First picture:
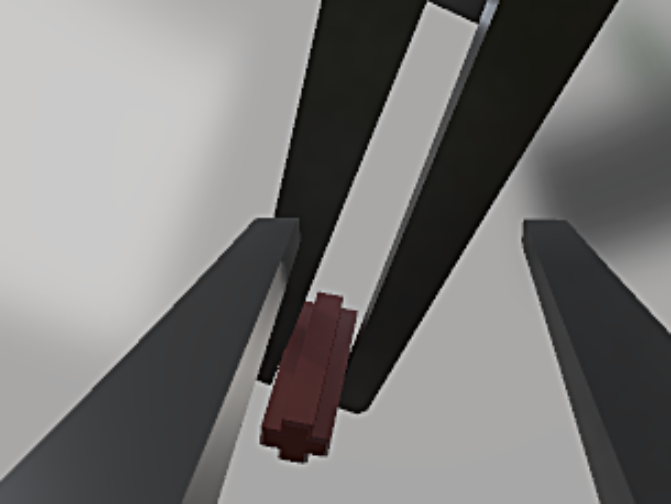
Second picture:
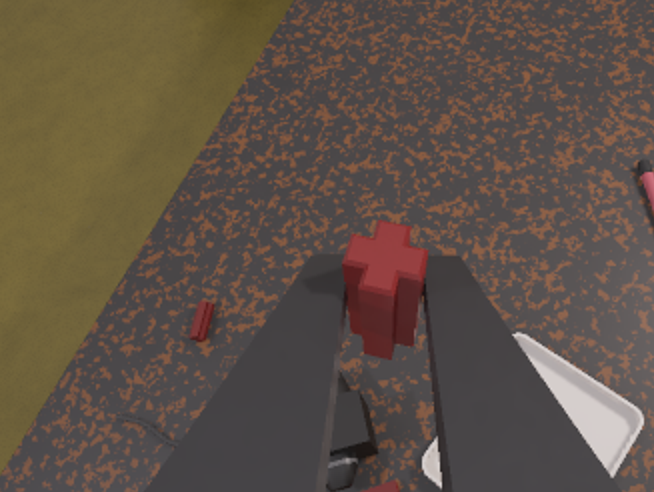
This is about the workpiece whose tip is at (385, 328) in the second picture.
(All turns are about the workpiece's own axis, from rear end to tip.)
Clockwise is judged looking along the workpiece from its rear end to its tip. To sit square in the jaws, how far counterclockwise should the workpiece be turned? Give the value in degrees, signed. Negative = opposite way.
+13
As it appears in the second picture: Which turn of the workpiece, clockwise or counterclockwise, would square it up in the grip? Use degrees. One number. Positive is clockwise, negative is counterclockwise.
-13
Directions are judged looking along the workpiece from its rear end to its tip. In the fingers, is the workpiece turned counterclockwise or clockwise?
Clockwise
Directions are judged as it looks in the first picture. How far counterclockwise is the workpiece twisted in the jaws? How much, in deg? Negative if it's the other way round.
+13
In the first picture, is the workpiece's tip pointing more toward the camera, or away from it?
Toward
